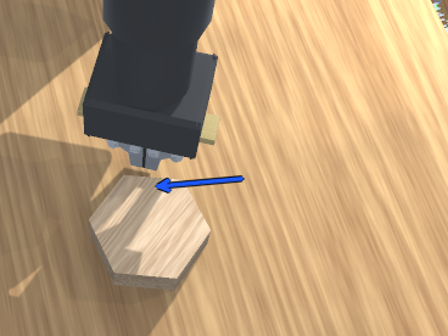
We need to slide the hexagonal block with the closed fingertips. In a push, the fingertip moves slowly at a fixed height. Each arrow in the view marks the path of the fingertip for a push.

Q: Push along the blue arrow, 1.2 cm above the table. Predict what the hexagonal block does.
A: It slides, and turns counterclockwise by about 20° (seen from above).
